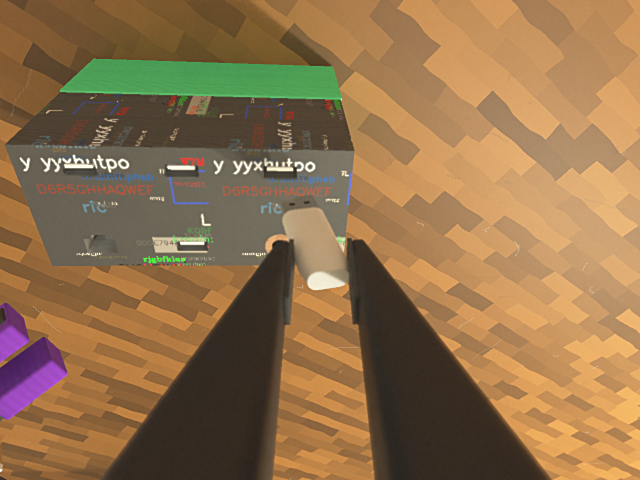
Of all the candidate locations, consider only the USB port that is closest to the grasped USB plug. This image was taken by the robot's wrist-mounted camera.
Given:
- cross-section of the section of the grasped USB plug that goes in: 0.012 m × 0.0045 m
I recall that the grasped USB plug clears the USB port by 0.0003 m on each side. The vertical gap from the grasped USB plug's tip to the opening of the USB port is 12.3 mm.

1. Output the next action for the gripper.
Tilt the grasped USB plug's rear end 9° to the left and 6° further from the camera, pivoting on its tip. Turn it 3° clockwise, as seen from its rear end. Move the grasped USB plug 5.8 mm to the left and 5.2 mm nearer to the camera. Then guide it straight in.
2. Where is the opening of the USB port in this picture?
(280, 172)
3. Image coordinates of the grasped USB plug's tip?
(296, 201)
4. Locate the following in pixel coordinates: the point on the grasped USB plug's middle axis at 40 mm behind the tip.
(322, 263)
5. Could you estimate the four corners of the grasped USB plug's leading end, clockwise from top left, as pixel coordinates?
(279, 198), (312, 194), (313, 205), (280, 209)
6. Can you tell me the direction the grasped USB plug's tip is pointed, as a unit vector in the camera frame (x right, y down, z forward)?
[-0.22, -0.51, 0.83]
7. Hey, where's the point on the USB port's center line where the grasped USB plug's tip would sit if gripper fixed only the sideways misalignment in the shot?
(280, 189)
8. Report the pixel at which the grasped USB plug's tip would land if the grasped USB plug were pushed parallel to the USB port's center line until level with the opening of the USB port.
(295, 184)
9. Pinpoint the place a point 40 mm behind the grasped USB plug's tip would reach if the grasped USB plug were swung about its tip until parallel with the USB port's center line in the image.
(300, 276)
